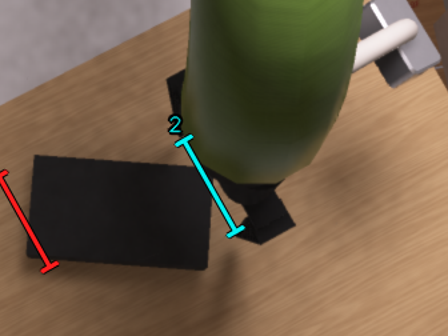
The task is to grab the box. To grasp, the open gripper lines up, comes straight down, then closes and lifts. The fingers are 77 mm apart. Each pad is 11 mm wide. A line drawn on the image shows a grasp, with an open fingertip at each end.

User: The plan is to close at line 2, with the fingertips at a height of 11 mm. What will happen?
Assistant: It slips out as the fingers close.
